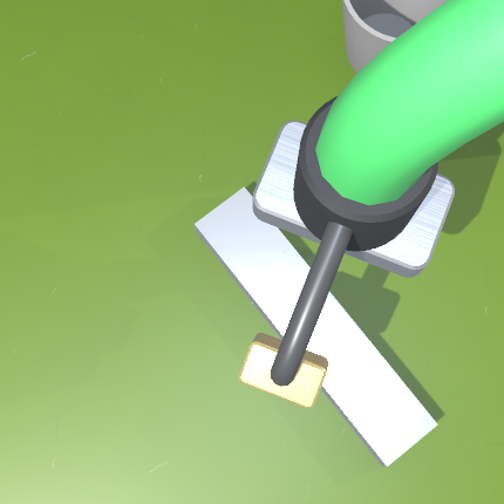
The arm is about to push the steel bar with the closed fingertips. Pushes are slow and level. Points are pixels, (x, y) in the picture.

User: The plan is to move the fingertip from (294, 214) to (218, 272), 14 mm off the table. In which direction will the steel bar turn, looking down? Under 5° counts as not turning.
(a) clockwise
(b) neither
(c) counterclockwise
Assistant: c
